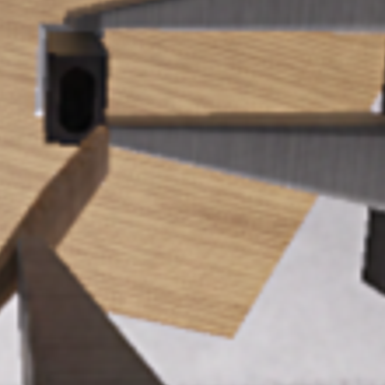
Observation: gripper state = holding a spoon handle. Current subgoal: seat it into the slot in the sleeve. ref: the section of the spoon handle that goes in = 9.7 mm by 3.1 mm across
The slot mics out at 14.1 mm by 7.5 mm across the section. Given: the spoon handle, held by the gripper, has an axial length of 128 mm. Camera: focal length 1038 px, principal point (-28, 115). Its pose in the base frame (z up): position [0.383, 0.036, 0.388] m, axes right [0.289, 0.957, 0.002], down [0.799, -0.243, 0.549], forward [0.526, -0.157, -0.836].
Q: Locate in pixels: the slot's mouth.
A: (76, 100)
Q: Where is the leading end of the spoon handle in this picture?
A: (105, 147)
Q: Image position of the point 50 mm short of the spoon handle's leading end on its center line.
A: (39, 231)
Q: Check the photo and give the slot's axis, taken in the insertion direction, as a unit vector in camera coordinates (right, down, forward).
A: [0.05, -0.21, 0.98]
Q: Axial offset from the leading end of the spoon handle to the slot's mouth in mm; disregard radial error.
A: Hard to tell from nearly end-on: about 18 to 40 mm. A look from the side would help.
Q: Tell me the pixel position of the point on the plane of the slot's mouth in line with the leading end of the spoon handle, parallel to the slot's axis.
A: (95, 116)
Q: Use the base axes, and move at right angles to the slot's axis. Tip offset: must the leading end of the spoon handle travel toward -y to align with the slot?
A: Yes
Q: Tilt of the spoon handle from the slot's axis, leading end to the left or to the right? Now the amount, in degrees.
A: Right, 14°
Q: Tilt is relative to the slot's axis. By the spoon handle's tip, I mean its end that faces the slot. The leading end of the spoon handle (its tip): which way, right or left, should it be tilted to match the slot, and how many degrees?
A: Left, 14°
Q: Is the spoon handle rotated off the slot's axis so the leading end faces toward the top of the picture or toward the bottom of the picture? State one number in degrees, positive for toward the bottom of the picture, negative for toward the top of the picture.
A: 0
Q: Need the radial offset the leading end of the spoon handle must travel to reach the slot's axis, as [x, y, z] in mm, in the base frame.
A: [-4.0, -2.9, -1.4]
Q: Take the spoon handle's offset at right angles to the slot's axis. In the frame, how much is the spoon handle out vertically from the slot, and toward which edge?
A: 3.3 mm, toward the bottom edge
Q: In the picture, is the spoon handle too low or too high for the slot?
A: It's too low in the picture.
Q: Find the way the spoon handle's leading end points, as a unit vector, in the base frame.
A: [0.42, 0.19, -0.89]
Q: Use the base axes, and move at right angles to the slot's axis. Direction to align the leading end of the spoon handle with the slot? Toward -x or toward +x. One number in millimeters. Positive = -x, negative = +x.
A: 4.0
